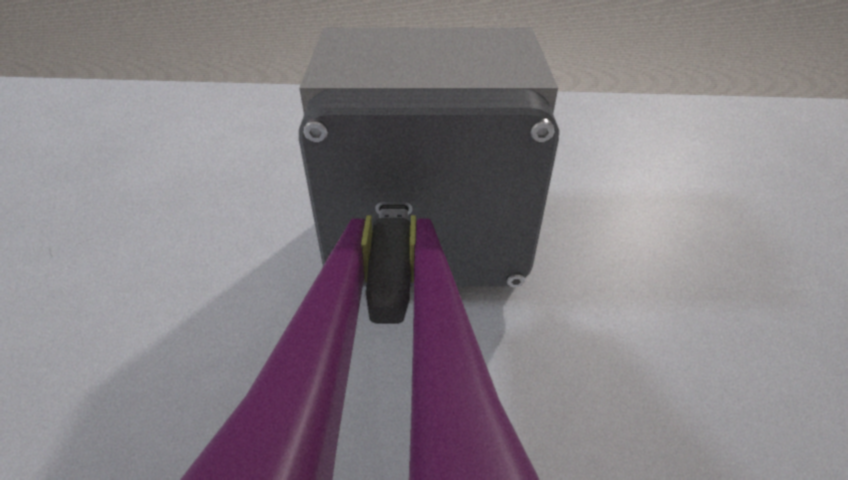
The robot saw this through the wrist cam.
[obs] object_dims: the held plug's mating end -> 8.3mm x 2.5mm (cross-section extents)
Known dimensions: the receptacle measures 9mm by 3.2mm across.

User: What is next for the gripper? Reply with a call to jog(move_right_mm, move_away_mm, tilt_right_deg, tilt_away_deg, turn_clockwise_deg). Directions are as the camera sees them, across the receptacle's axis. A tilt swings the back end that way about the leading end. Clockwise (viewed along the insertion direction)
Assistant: jog(0.0, 0.0, 0, 0, 0)

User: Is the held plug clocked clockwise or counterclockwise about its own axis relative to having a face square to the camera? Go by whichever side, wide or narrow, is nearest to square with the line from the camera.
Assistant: counterclockwise
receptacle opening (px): [393, 208]
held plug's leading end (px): [393, 211]
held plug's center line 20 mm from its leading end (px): [390, 260]
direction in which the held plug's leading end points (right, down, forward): [0.00, -0.67, 0.74]
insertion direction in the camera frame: [0.00, -0.67, 0.74]
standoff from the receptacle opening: 1.5 mm
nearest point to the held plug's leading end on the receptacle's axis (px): [393, 211]
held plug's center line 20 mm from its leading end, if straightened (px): [390, 260]
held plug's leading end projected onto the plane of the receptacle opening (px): [393, 208]
